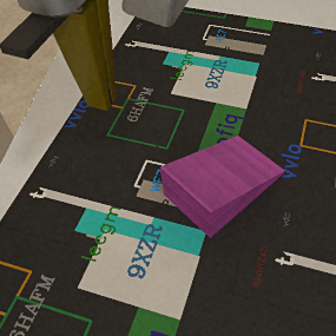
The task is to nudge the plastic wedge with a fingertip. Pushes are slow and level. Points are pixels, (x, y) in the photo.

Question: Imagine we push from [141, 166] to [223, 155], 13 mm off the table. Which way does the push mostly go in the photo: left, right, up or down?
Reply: right

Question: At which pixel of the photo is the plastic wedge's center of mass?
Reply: [214, 183]

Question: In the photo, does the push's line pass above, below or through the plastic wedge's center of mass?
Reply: Above it

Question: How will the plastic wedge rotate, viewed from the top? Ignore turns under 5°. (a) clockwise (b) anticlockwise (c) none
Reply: a
